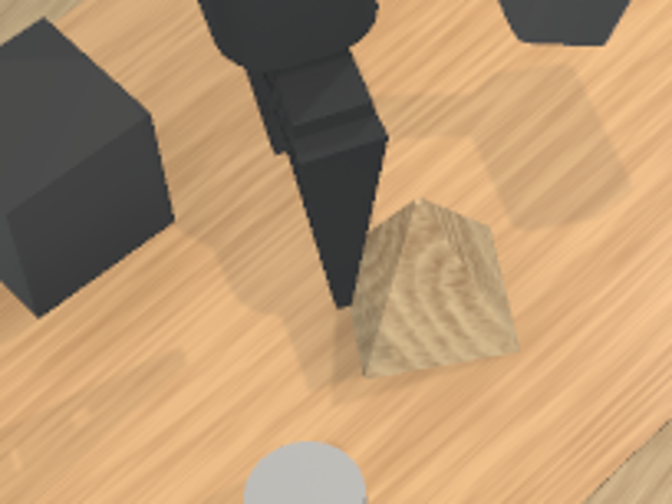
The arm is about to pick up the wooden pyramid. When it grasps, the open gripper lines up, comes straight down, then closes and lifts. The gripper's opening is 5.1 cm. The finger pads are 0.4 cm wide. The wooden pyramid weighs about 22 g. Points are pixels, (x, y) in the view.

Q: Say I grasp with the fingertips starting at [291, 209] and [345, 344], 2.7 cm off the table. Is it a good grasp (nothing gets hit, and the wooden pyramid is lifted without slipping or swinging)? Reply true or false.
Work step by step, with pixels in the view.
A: Way in: clear.
Between the pads: nothing. They close 1.7 cm to the side of it.
Answer: false
